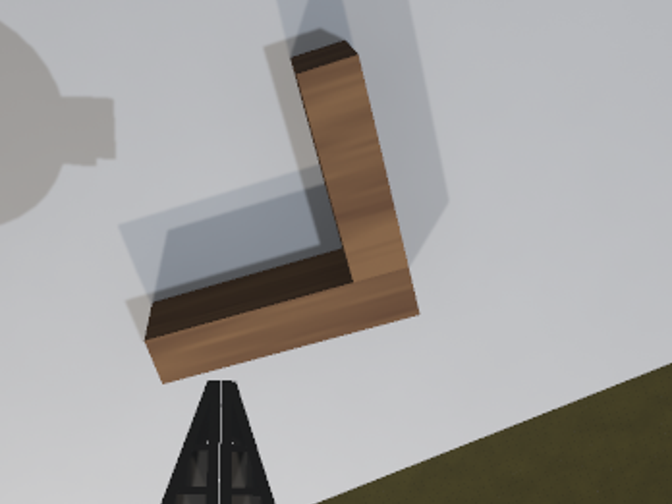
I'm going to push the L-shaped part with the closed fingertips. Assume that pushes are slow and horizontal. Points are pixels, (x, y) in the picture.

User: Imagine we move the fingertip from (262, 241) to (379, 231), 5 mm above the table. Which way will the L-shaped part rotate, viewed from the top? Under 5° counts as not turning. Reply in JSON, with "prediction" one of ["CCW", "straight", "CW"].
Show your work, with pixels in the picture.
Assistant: In the picture, it goes mostly right.
The center of mass is at (307, 248). Projected to the push's height, it's at (305, 237).
The push's line passes through the center of mass.
Pushing right, through the center of mass, slides it with almost no turn.
Answer: {"prediction": "straight"}
